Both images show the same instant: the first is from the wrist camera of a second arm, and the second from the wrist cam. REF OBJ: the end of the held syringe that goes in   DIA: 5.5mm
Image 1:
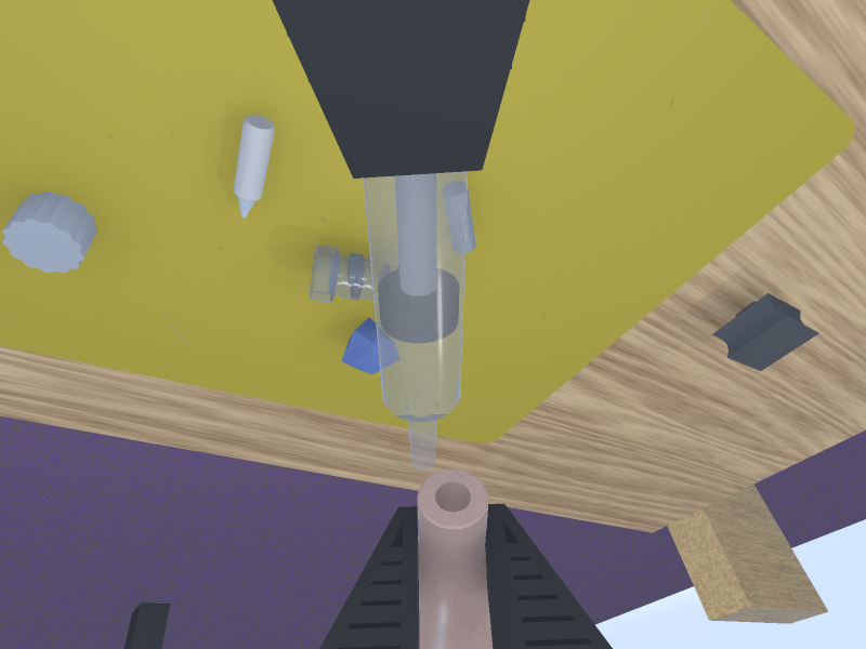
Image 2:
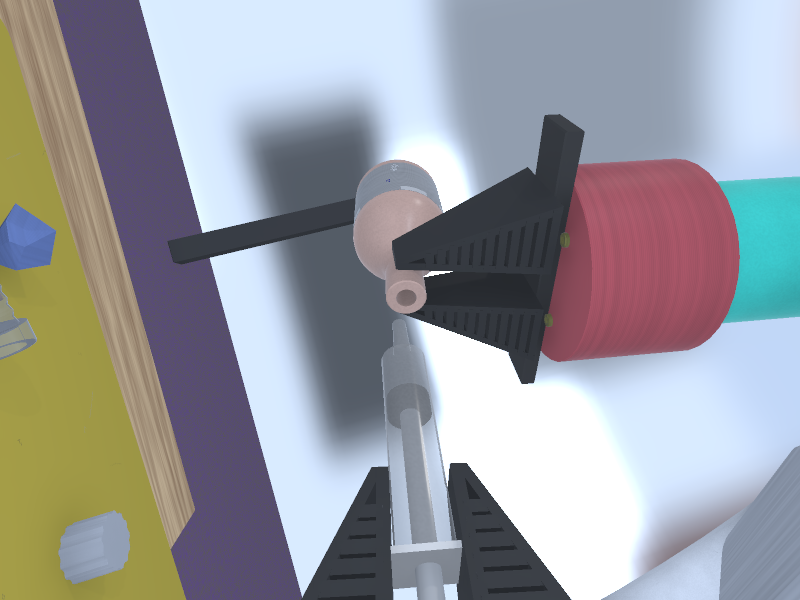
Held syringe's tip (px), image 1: [423, 461]
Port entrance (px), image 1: [452, 496]
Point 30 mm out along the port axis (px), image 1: [455, 379]
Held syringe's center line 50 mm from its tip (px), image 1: [416, 221]
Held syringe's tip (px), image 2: [399, 324]
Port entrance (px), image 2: [406, 298]
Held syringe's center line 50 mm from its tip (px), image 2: [413, 446]
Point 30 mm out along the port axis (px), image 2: [411, 357]
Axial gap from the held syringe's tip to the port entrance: 7.1 mm
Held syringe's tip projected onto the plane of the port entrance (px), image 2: [398, 311]
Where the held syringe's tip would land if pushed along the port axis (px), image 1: [423, 485]
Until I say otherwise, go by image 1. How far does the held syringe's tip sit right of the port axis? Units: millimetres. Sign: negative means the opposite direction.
-5.8
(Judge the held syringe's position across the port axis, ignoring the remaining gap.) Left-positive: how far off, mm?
5.8 mm
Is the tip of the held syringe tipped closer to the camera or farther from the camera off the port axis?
Farther
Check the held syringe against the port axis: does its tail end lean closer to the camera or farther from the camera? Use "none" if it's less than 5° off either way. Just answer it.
none
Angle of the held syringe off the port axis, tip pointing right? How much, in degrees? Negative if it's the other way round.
0
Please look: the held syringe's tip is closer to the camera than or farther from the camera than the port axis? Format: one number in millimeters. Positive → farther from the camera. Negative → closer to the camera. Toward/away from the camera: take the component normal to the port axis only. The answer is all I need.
2.7
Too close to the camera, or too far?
Too far.
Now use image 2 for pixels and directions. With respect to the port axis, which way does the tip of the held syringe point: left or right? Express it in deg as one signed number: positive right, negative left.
-2
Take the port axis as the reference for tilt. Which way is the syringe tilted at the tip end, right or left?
Left
